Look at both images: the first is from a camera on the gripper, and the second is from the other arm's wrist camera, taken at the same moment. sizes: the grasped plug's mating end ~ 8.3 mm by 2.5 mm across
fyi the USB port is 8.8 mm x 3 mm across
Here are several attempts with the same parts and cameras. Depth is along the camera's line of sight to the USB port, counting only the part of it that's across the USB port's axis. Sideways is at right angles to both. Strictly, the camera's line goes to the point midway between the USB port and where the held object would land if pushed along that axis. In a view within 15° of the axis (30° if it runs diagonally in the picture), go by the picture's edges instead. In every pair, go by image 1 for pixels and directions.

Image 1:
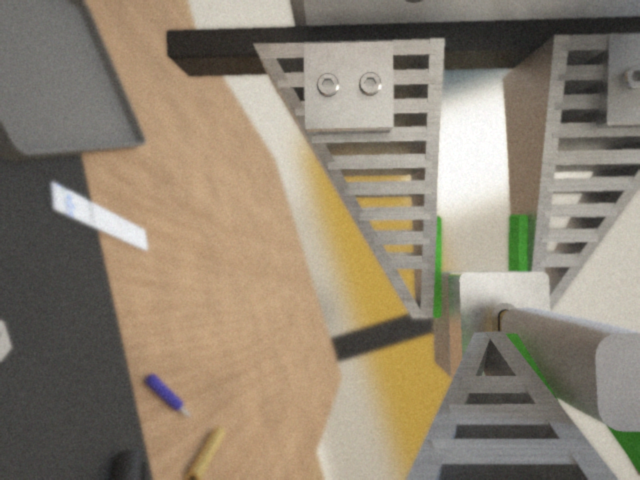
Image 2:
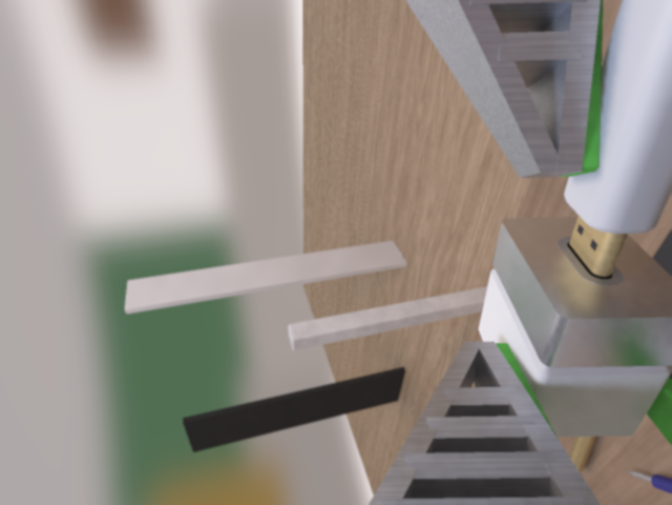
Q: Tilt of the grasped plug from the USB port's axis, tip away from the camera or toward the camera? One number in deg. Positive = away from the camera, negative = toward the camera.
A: 0
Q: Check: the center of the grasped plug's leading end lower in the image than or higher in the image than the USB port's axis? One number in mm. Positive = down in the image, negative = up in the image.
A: 0
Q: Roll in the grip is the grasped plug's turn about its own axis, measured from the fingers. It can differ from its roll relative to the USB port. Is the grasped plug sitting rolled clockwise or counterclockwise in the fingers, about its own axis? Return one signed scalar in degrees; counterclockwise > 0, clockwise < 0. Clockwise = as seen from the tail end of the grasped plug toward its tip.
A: 0
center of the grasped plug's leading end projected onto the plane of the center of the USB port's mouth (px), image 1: (506, 332)

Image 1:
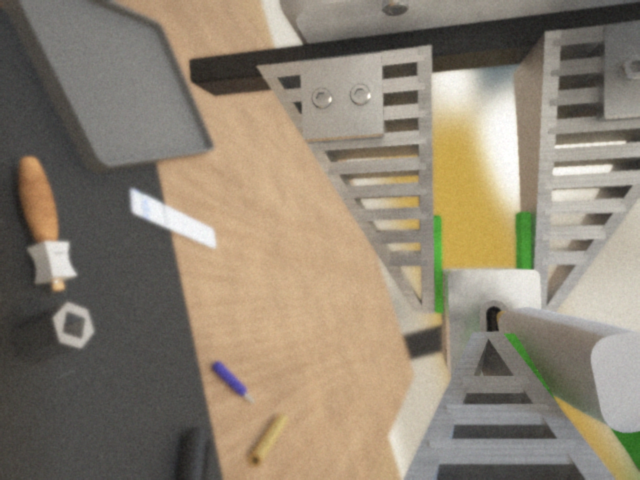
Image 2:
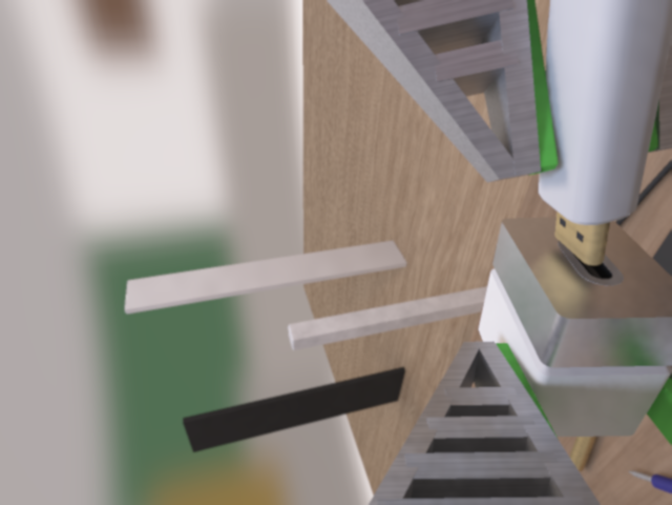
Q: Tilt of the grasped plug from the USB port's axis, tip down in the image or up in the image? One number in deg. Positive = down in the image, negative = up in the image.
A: 1
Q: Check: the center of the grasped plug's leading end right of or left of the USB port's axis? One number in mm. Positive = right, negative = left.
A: 2
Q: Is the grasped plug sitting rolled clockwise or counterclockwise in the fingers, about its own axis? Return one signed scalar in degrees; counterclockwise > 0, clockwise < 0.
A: 9
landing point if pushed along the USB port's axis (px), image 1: (504, 331)

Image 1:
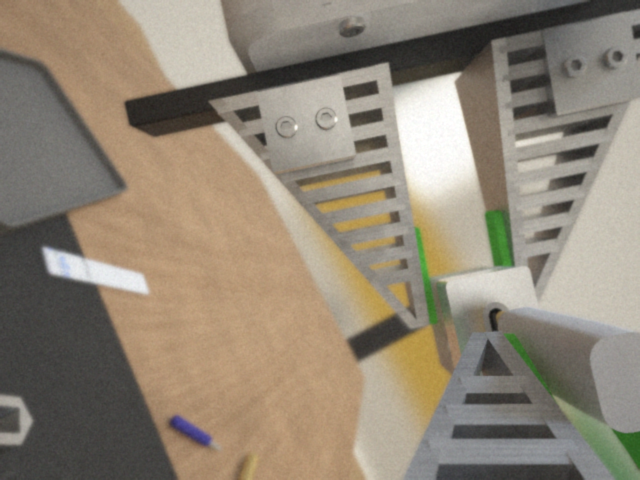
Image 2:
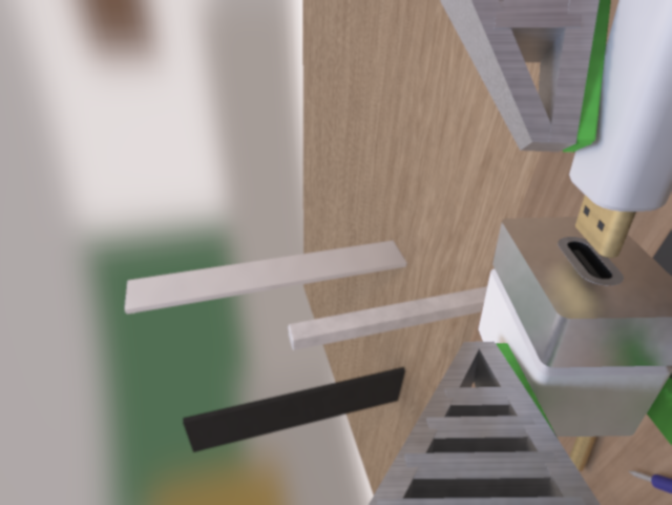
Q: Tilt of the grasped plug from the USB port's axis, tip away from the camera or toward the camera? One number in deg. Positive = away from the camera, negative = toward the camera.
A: 0
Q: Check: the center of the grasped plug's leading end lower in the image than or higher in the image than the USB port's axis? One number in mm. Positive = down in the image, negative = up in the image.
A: 0
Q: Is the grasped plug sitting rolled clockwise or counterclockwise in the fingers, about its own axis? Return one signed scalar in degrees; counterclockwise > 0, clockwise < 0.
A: 11
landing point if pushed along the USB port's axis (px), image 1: (499, 330)

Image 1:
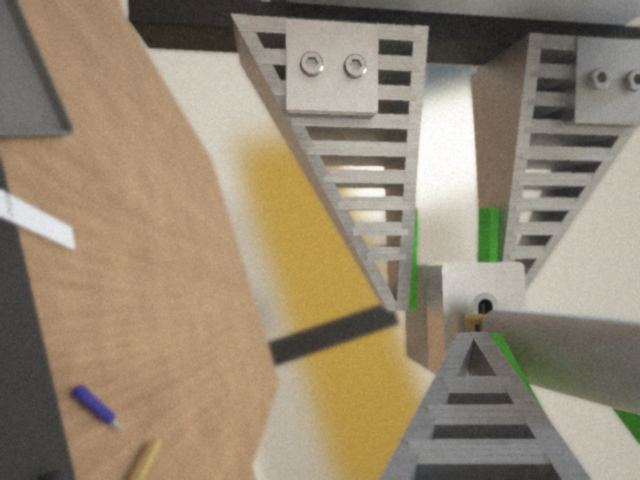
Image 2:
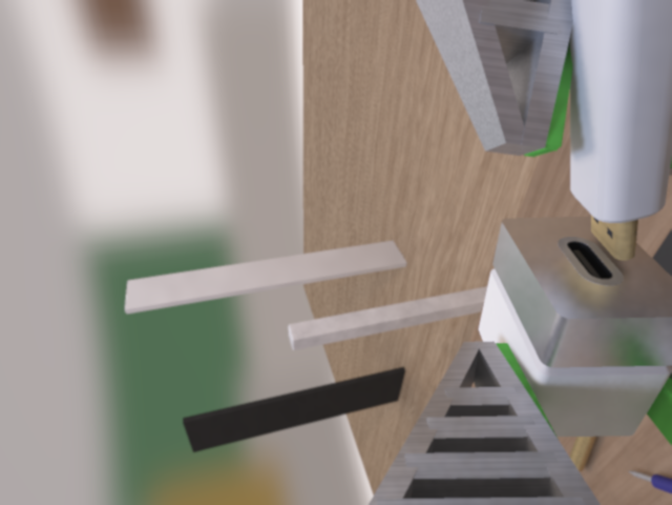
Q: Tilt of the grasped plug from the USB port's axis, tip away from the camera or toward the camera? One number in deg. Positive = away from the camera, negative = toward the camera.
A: -15
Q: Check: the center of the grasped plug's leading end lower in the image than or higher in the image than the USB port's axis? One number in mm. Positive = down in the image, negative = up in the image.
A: 3
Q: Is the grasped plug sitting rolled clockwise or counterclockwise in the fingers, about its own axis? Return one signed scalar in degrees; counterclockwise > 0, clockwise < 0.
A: 0
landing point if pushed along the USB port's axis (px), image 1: (467, 334)

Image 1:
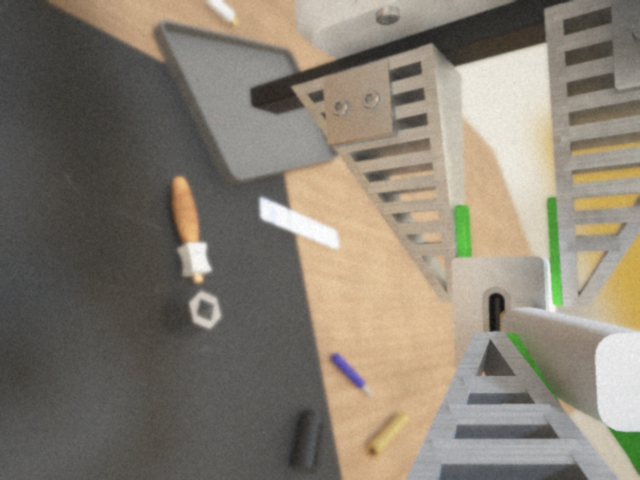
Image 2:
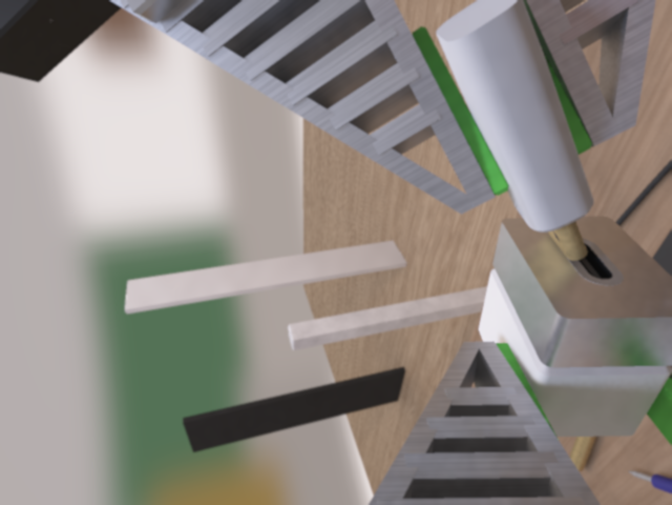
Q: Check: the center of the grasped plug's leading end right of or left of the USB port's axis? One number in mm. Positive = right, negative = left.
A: 2
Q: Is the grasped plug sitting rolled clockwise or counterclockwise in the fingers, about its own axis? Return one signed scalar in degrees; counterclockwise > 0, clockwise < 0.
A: 0
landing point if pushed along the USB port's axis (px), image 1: (507, 332)
